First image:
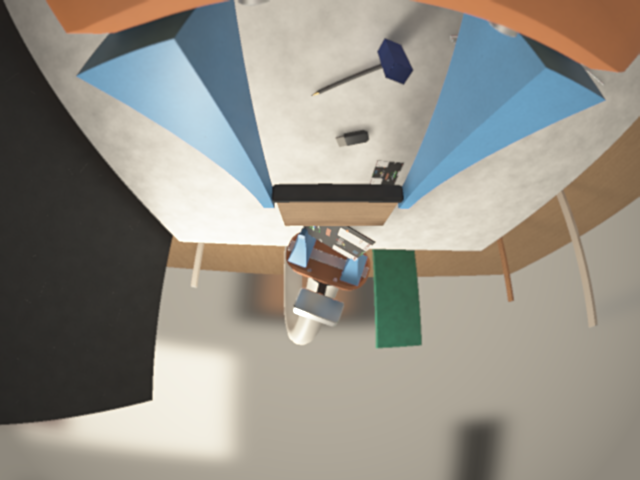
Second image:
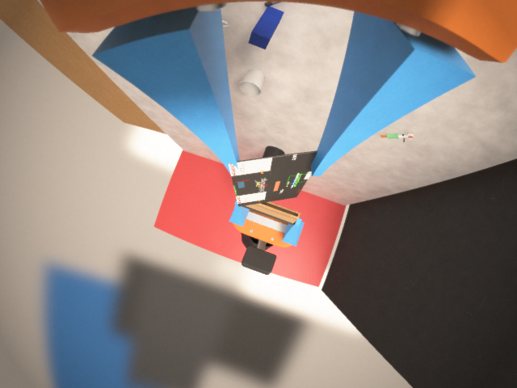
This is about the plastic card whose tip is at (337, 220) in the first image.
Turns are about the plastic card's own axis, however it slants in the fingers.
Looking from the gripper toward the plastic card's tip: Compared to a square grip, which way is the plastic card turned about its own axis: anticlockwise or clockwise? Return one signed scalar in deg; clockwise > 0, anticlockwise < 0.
-10
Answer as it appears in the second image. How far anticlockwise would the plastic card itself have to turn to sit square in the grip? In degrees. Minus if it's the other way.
-10
